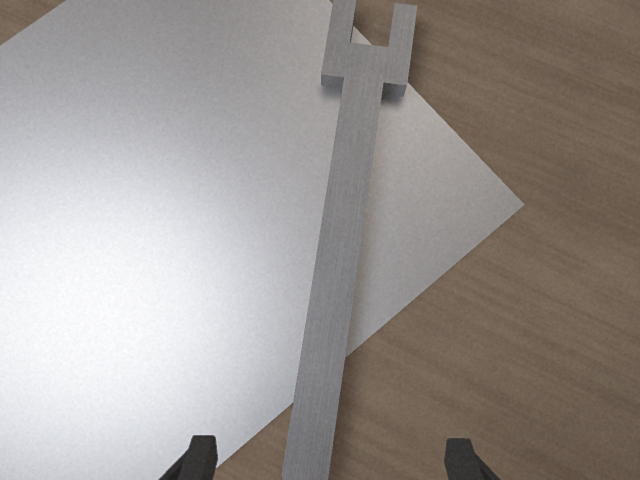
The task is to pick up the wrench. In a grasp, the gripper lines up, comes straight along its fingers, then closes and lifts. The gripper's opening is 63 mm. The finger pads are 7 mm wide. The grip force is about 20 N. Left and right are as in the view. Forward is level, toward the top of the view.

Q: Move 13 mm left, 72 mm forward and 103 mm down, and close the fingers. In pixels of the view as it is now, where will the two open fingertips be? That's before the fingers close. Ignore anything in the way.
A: (242, 256) and (366, 257)

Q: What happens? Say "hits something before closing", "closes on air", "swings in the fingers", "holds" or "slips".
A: swings in the fingers

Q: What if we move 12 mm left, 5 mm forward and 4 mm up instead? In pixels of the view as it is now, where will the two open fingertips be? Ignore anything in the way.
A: (170, 428) and (400, 431)

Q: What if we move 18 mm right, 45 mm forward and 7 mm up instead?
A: (282, 283) and (507, 284)

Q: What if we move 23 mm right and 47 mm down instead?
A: (308, 421) and (479, 423)

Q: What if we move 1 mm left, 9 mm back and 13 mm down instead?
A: (222, 468) and (433, 471)

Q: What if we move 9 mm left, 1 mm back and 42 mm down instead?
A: (218, 427) and (393, 429)

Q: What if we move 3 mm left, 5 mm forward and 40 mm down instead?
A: (235, 408) and (411, 410)

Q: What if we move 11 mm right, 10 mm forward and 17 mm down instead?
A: (264, 403) and (465, 405)
